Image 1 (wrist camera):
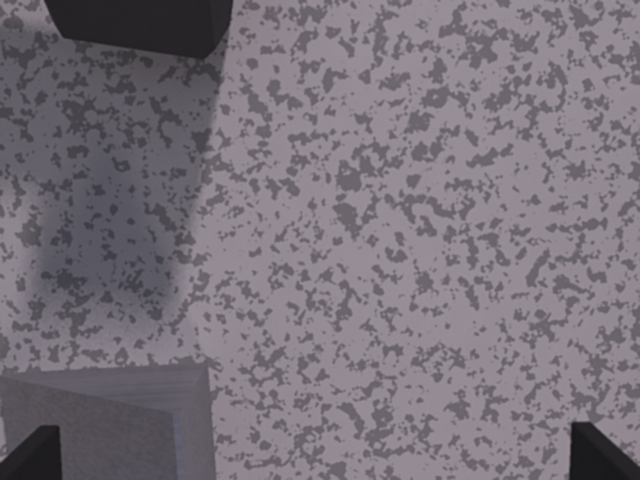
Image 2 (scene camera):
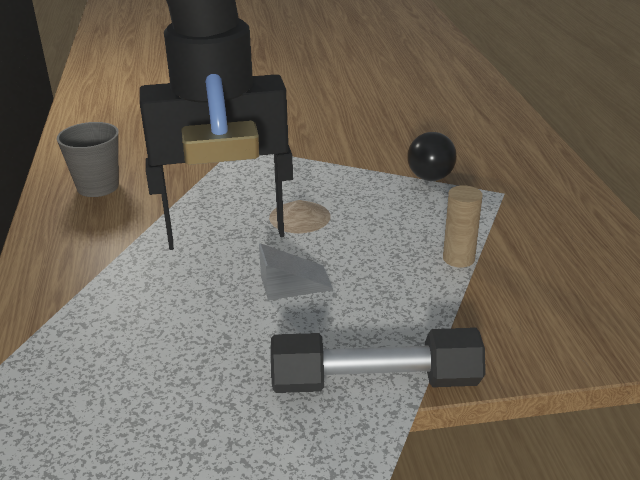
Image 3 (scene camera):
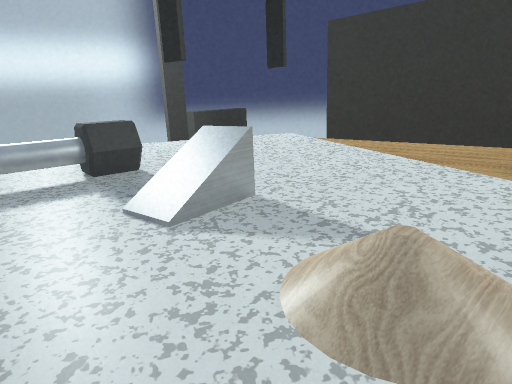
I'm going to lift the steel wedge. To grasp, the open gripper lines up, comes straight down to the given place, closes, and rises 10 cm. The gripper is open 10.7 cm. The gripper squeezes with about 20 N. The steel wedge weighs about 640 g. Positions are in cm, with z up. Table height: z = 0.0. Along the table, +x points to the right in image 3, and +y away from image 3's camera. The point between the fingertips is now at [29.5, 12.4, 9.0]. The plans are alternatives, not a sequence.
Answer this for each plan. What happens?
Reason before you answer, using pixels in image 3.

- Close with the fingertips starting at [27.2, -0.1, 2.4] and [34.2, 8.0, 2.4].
Open fingertips: [178, 186] and [301, 154]
Their height above the table: 2.4 cm
Way in: clear.
Between the pads: nothing. They close 0.3 cm to the side of it.
Answer: The fingers miss it, and close on air.

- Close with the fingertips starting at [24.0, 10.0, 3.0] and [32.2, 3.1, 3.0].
Open fingertips: [164, 148] and [276, 159]
Their height above the table: 3.0 cm
Way in: clear.
The fingers overlap it by 1.4 cm from their tips.
Width at the pads: 4.4 cm
Once gripped, the pads press on it head-on.
Weight: about 640 g
Center of mass: [203, 176], 1.0 cm horizontally from the middle of where it's gripped
The pads can hold that.
Answer: It's held firmly, and lifts cleanly.
